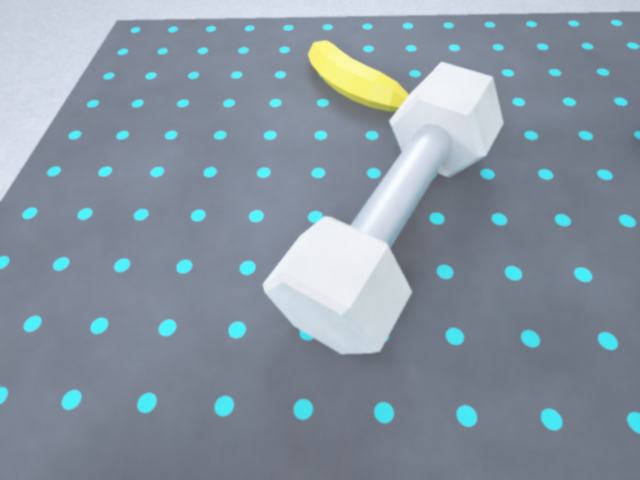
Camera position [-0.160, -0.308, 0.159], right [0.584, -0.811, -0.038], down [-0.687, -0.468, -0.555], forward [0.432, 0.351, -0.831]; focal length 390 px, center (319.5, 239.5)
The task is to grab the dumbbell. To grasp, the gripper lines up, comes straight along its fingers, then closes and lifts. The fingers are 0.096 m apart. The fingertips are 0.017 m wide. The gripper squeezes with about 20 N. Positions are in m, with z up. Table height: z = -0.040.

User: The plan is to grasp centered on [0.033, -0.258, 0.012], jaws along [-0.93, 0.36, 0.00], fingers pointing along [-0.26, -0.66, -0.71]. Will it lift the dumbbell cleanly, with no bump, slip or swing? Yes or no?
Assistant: No
